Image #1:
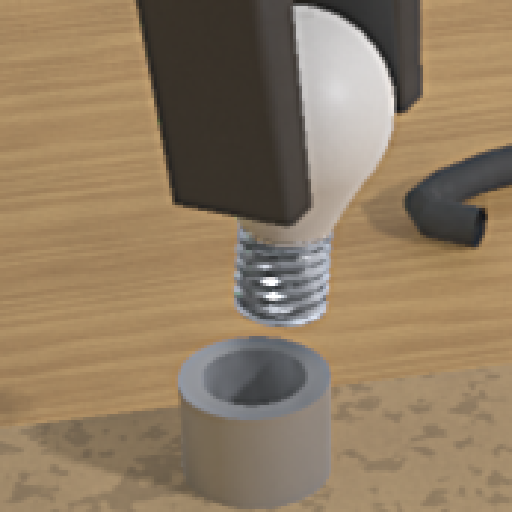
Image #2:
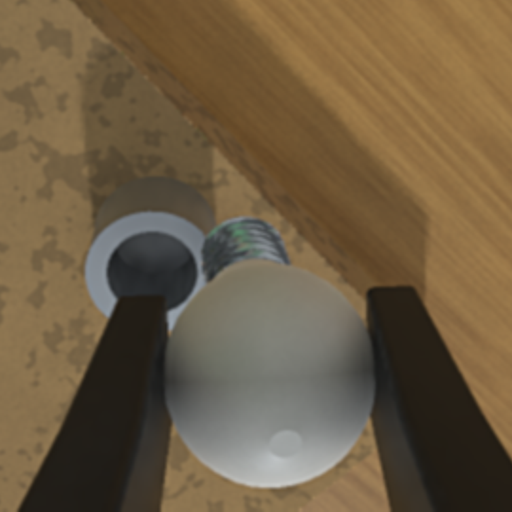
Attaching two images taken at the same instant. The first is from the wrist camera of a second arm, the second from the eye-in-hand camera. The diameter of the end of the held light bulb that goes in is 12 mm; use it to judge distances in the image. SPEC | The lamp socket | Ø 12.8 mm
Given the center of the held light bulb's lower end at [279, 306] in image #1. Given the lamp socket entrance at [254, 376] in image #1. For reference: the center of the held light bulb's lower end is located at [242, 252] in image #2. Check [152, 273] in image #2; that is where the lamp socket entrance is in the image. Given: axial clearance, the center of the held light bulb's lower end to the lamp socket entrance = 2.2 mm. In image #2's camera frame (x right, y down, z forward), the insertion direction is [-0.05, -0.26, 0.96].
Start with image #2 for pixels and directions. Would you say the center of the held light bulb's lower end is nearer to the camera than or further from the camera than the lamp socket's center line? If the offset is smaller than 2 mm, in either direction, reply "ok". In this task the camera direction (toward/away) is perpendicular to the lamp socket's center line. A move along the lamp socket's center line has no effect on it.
nearer
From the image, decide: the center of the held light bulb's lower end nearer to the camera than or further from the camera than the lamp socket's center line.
nearer
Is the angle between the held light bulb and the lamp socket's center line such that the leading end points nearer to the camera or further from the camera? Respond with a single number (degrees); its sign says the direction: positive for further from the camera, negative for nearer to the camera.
-3.4
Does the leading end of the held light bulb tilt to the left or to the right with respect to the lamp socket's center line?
left
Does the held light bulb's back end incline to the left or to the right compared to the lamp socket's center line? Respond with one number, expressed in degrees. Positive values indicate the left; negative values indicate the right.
-3.9
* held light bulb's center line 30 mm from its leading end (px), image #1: [295, 80]
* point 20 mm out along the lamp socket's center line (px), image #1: [248, 229]
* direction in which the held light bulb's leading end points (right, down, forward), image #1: [-0.05, 0.82, 0.57]
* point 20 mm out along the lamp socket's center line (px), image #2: [144, 352]
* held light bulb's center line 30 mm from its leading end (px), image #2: [274, 392]
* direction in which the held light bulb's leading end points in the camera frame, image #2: [-0.12, -0.32, 0.94]
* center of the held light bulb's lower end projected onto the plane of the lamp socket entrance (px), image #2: [241, 245]
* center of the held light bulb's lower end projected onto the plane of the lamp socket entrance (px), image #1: [279, 321]
